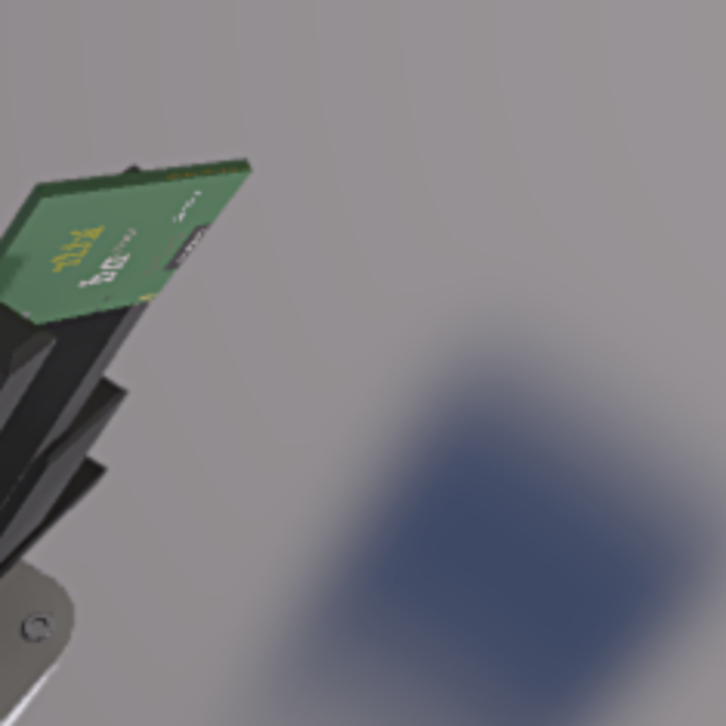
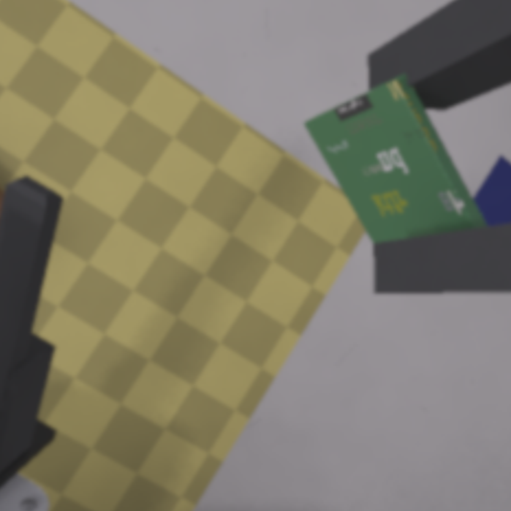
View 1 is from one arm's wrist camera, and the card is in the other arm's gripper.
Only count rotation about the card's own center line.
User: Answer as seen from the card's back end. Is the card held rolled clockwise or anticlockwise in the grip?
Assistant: anticlockwise
